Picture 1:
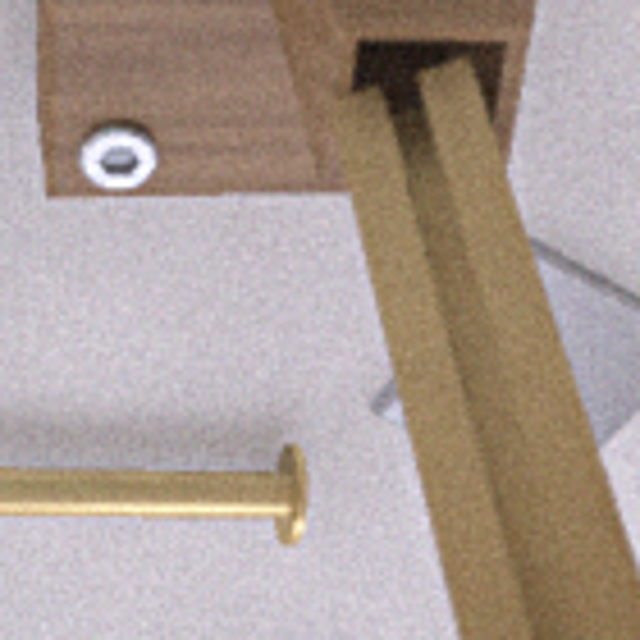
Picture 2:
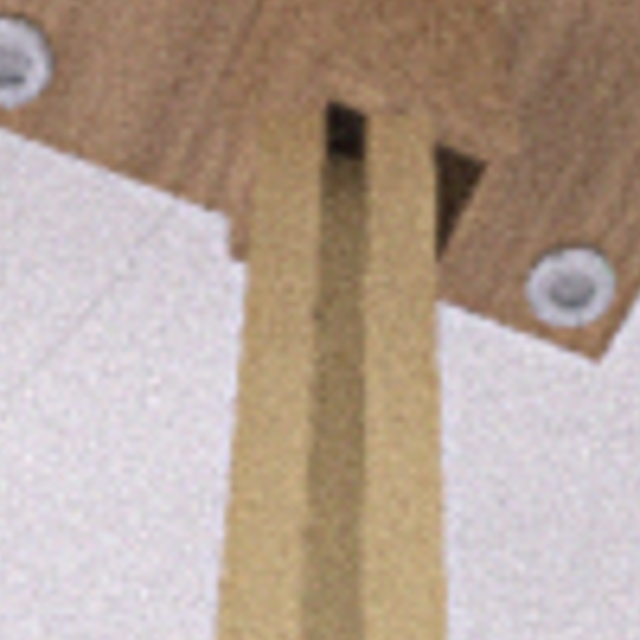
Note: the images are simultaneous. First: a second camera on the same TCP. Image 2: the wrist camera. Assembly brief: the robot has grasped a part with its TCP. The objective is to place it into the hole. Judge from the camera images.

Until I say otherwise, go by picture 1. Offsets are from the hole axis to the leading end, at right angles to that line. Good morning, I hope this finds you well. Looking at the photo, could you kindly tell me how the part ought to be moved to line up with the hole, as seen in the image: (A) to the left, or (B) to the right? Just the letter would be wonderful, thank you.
B
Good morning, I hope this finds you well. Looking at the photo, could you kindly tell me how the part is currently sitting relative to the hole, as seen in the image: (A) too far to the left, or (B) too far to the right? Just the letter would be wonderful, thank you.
A
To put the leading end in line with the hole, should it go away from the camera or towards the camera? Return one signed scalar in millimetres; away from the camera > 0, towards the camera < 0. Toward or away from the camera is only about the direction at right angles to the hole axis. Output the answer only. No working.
-1.8
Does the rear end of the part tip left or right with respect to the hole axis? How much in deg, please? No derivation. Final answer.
2° left
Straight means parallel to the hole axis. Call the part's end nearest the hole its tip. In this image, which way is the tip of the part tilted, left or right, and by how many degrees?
Right, 2 degrees
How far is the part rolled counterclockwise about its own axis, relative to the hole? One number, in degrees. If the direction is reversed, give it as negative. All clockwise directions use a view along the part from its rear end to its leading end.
23
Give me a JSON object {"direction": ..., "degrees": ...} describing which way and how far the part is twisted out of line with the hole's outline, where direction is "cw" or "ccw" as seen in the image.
{"direction": "ccw", "degrees": 23}
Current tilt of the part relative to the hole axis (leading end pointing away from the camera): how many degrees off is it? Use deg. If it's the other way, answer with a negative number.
-3
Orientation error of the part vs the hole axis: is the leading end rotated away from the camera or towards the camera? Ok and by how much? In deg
3° towards
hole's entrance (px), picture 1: [424, 103]
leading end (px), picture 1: [417, 133]
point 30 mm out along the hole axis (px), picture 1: [526, 393]
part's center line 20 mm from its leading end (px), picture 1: [474, 329]
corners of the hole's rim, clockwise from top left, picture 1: [356, 38], [507, 40], [487, 163], [341, 165]
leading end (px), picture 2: [342, 193]
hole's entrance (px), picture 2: [372, 206]
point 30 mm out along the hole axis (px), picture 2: [395, 469]
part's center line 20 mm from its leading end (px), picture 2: [338, 349]
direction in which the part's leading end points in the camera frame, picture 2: [0.07, -0.62, 0.78]
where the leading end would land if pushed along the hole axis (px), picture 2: [342, 189]
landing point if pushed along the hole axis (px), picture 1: [415, 128]
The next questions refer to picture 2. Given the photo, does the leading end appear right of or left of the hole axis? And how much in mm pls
1.7 mm left
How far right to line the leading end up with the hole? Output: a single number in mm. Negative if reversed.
1.7
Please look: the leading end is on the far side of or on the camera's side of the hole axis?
camera's side
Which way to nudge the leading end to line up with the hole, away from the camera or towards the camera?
away
